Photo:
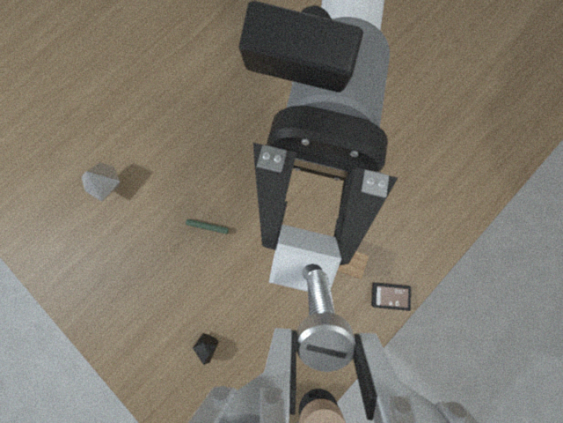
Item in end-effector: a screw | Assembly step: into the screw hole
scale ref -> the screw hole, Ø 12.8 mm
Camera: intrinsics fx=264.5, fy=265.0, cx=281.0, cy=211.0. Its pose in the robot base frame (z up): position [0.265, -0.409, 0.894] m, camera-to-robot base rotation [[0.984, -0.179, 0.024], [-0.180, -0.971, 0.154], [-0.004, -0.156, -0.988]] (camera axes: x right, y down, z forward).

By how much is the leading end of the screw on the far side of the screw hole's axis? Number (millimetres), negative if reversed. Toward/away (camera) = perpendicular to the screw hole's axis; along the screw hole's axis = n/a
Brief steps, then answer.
Tip at (317, 278), screw hole at (312, 273)
Gap along the axis ≈ 10.3 mm
Pushed straight in, it lands at (316, 268)
Its miss has a component of 4.5 px nearer to the camera
Scale that way ≈ 1.45 px/mm
Offset = 4.5 / 1.45 = 3.1 mm
So: -3.1

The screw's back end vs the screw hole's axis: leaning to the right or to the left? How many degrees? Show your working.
Tip at (317, 278)
30 mm back along its center line: (322, 315)
If it were straight, that would be at (321, 316)
The difference has a component of 1.0 px to the right
At about 2.24 px/mm, that's 1.0 / 2.24 = 0.4 mm
Its back end leans asin(0.4 / 30) = 1° that way, so its tip points to the left
So: 1° right

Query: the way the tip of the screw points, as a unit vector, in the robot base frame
[0.14, 0.45, -0.88]

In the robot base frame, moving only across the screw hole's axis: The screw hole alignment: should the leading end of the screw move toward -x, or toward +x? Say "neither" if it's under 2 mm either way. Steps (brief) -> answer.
Move to the right ≈ -2.5 mm, along [0.99, -0.12, 0.11]
Move further from the camera ≈ 3.1 mm, along [-0.05, -0.88, -0.47]
x: -2.5 × 0.99 + 3.1 × -0.05 = -2.6 mm
So: -x

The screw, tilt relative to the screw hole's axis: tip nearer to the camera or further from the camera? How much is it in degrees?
1° further

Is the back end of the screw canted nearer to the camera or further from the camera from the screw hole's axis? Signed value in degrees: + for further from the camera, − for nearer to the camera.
-1

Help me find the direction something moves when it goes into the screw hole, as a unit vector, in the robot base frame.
[0.16, 0.46, -0.87]

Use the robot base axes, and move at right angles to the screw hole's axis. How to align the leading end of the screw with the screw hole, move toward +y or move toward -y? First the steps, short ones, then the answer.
Move to the right ≈ -2.5 mm, along [0.99, -0.12, 0.11]
Move further from the camera ≈ 3.1 mm, along [-0.05, -0.88, -0.47]
y: -2.5 × -0.12 + 3.1 × -0.88 = -2.4 mm
So: -y

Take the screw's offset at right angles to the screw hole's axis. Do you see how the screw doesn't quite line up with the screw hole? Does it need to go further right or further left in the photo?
It needs to go further left.

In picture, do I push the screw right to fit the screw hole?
No
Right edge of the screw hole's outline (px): (323, 272)
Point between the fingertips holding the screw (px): (324, 341)
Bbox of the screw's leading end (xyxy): [307, 269, 327, 287]
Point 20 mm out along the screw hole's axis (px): (314, 294)
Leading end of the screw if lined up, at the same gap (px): (313, 283)
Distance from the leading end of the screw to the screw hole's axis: 4.0 mm
